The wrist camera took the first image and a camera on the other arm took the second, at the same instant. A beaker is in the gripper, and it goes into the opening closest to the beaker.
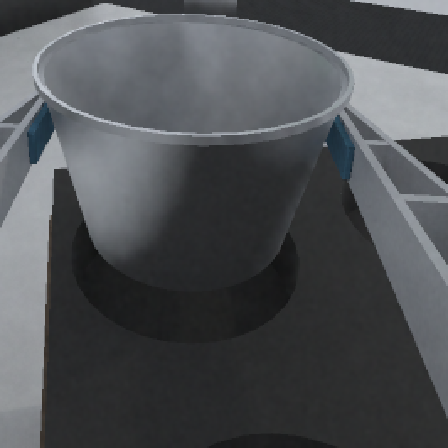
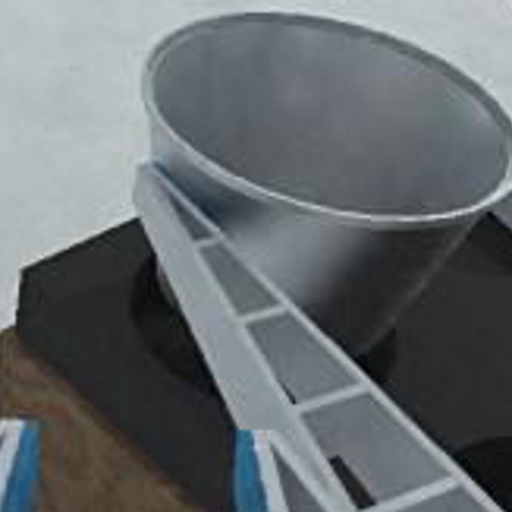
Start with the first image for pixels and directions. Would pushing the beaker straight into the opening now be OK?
Yes. It's lined up and straight, so push it straight in.

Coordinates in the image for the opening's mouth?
(184, 244)

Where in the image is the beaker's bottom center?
(185, 215)

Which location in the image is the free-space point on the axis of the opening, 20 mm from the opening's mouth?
(186, 185)

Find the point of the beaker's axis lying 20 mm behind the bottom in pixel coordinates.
(187, 153)

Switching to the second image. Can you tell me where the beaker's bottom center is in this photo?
(273, 282)

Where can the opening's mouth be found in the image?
(262, 315)

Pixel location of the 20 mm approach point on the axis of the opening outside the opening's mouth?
(284, 249)

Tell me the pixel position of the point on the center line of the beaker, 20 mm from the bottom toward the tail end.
(296, 212)

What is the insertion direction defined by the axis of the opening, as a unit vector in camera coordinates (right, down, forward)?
[-0.12, 0.73, 0.67]

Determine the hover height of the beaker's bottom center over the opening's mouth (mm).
10.1

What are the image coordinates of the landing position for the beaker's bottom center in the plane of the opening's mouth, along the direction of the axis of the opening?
(262, 315)

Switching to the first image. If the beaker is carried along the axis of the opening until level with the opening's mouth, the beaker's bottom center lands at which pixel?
(184, 244)
